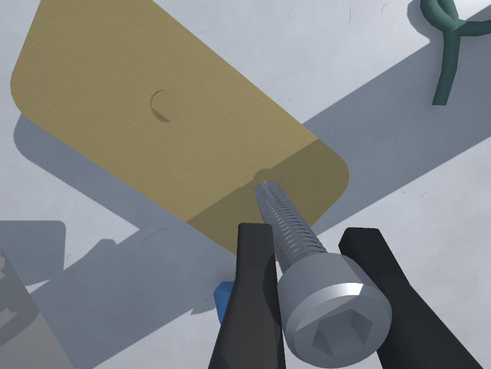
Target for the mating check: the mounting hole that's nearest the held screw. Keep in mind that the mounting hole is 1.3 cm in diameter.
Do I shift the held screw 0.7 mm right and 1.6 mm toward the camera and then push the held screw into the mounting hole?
No. Swing the held screw's rear end 5 deg left, pivoting on its tip. Then make that move, and guide it straight in.
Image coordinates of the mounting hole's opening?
[266, 182]
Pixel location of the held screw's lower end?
[267, 192]
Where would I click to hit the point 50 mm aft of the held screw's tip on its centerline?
[309, 271]
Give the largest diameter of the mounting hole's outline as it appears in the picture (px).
28 px
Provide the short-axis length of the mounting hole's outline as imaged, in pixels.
26 px
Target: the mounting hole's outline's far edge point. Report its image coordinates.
[269, 194]
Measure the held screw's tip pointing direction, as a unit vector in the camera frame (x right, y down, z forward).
[-0.08, -0.32, 0.95]
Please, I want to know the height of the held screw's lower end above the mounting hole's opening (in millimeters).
9.5 mm
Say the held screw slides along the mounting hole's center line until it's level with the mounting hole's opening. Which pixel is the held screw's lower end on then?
[265, 185]
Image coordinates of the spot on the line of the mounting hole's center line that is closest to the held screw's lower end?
[268, 188]
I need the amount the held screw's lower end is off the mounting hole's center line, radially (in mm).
1.8 mm
